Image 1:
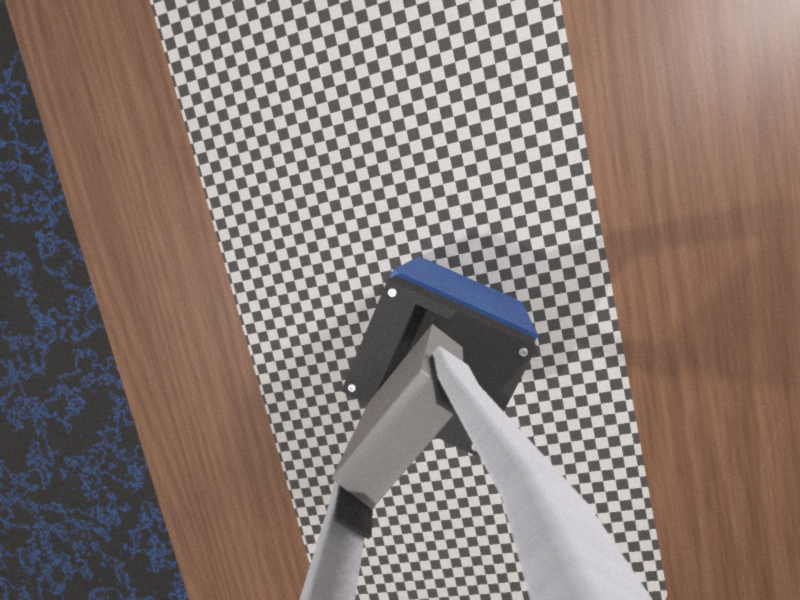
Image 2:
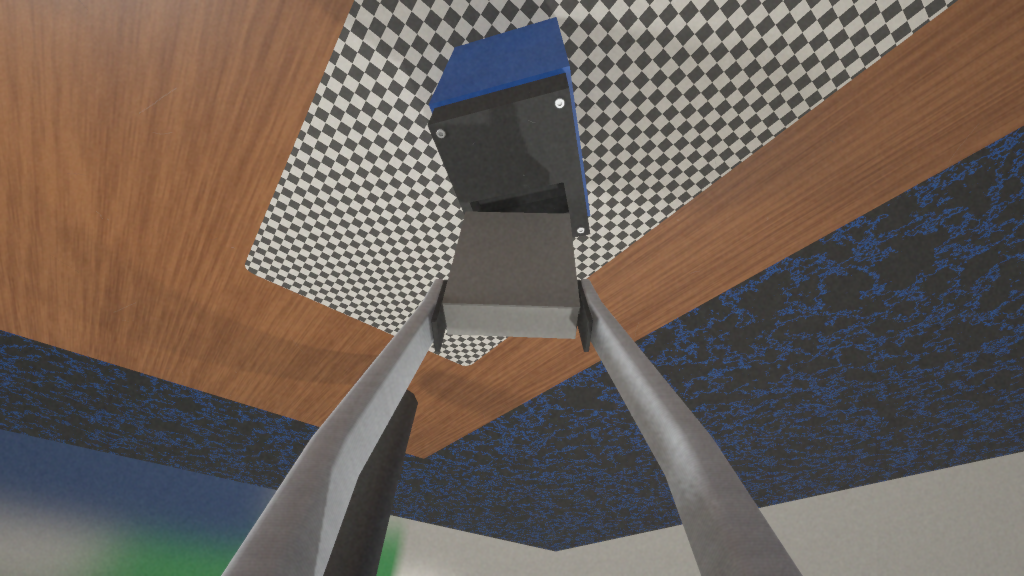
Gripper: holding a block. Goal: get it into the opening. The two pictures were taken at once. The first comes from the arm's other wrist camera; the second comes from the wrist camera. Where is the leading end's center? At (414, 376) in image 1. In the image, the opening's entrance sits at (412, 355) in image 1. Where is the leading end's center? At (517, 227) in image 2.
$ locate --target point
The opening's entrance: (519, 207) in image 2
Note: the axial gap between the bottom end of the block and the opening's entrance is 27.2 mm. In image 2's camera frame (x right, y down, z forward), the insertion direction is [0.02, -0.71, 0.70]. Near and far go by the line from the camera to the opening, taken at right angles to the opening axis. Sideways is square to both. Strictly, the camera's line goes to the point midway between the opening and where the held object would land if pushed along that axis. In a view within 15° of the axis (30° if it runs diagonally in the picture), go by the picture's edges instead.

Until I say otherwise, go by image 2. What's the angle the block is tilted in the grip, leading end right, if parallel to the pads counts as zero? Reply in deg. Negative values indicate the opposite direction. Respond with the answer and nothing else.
3
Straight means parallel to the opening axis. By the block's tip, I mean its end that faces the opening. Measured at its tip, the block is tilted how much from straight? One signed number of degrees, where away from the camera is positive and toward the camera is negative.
+3°
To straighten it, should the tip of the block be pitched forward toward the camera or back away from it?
The tip should be pitched forward toward the camera.
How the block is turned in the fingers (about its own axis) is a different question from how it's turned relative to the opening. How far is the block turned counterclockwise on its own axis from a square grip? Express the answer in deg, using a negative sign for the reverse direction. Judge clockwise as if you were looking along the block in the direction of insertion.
0
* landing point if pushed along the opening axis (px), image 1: (421, 360)
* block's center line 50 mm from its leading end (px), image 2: (512, 289)
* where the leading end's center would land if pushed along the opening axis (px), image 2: (517, 199)
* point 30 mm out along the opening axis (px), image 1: (403, 373)
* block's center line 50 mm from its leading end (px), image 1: (402, 418)
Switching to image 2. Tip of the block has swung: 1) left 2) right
2
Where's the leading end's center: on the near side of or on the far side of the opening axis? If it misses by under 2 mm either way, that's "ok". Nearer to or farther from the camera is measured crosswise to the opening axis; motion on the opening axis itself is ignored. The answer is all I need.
near side
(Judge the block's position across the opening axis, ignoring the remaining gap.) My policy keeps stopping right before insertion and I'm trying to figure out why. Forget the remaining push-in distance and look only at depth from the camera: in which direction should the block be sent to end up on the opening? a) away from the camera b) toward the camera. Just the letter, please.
a
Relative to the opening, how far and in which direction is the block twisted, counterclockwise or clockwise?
It's twisted 14° clockwise.
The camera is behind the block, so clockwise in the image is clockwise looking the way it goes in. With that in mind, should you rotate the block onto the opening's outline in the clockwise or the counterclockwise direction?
Rotate it in the counterclockwise direction.
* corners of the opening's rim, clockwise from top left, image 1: (415, 303), (449, 319), (410, 405), (377, 390)
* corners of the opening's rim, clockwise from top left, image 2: (469, 202), (563, 182), (569, 212), (480, 230)
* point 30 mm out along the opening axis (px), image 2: (519, 238)
